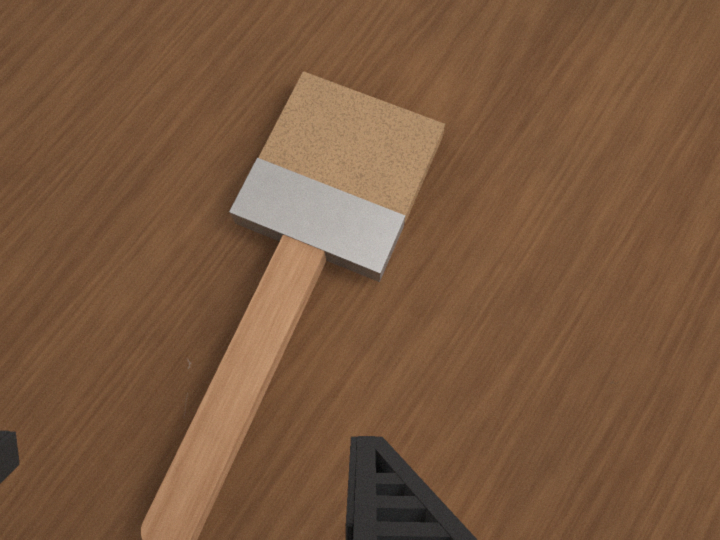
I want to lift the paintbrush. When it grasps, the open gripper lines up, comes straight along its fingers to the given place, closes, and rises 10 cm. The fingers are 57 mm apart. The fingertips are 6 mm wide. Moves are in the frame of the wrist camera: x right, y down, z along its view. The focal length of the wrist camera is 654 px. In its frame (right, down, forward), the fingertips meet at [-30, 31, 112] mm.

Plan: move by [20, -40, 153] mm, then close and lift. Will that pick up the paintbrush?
Yes
